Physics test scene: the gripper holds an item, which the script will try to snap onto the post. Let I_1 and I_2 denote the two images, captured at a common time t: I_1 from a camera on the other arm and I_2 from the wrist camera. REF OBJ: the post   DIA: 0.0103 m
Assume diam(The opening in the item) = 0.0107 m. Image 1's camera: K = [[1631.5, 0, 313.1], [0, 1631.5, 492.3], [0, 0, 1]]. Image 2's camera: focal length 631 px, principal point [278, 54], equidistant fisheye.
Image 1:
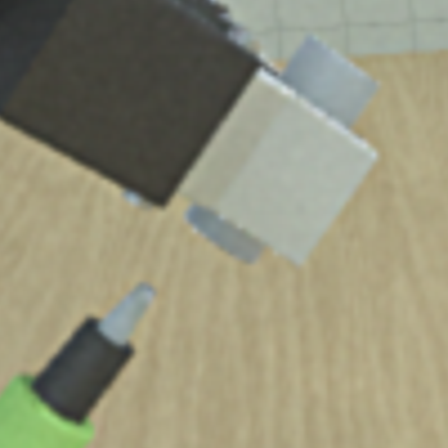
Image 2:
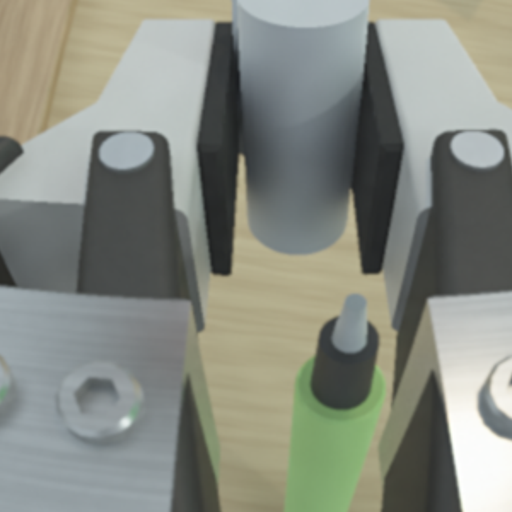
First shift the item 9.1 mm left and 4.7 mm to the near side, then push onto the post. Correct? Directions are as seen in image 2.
No. That move goes the wrong way. Tilt the item's rear end 4° to the far side, pivoting on its leading end. Move the item 9.1 mm right and 4.7 mm to the near side. Then slide it straight on.
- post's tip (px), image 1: [148, 287]
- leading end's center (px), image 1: [218, 240]
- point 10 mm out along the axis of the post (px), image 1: [189, 236]
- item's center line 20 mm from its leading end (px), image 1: [293, 133]
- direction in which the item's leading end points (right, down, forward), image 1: [-0.58, 0.78, 0.23]
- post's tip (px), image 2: [355, 301]
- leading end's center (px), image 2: [297, 217]
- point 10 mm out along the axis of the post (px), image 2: [363, 254]
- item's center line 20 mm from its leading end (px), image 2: [300, 99]
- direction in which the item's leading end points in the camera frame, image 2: [0.00, 0.83, 0.55]
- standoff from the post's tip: 10.9 mm
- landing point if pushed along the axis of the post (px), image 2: [294, 270]
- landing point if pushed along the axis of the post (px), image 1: [176, 294]

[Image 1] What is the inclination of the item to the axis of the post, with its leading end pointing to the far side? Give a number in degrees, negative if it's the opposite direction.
0

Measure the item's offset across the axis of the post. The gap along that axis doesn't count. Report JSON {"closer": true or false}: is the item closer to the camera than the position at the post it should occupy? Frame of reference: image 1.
{"closer": false}

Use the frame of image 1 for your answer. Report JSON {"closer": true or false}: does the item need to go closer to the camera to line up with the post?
{"closer": true}
